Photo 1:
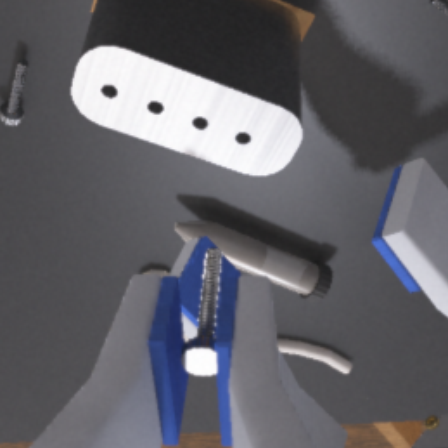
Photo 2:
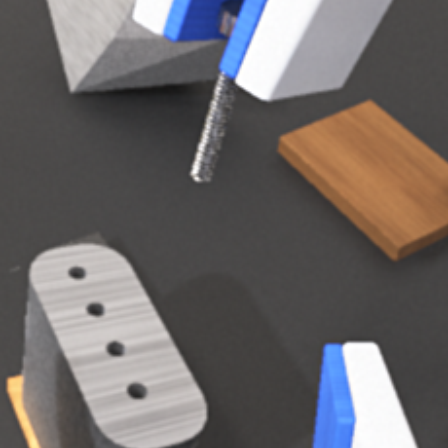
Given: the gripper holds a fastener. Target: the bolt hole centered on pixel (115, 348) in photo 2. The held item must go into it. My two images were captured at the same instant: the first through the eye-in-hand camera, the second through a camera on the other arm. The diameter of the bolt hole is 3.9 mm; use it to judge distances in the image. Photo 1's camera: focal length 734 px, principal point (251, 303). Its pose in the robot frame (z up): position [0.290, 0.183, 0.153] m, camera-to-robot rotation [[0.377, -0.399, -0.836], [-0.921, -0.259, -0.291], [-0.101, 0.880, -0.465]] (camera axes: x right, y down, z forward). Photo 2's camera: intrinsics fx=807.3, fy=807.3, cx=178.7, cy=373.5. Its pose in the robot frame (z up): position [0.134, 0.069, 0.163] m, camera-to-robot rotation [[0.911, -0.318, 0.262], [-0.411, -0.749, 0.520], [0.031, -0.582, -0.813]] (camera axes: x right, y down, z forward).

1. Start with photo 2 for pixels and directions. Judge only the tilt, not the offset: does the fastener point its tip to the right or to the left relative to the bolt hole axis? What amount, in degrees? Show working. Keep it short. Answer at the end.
Tip at (200, 176)
10 mm back along its center line: (218, 116)
If it were straight, that would be at (216, 118)
The difference has a component of 1.8 px to the right
At about 7.14 px/mm, that's 1.8 / 7.14 = 0.3 mm
Its back end leans asin(0.3 / 10) = 2° that way, so its tip points to the left
So: left, 2°
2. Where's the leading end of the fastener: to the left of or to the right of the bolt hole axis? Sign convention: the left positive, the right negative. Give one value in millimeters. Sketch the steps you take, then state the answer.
Tip at (200, 176), bolt hole at (115, 348)
Gap along the axis ≈ 41.9 mm
Pushed straight in, it lands at (153, 357)
Its miss has a component of 39.0 px to the right
Scale that way ≈ 5.33 px/mm
Offset = 39.0 / 5.33 = 7.3 mm
So: -7.3
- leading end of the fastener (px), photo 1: (214, 252)
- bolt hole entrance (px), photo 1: (200, 123)
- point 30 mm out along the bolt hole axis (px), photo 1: (188, 220)
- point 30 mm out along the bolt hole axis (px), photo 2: (140, 226)
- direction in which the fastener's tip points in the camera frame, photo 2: [-0.22, 0.66, 0.71]
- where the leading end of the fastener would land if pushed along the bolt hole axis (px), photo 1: (226, 108)
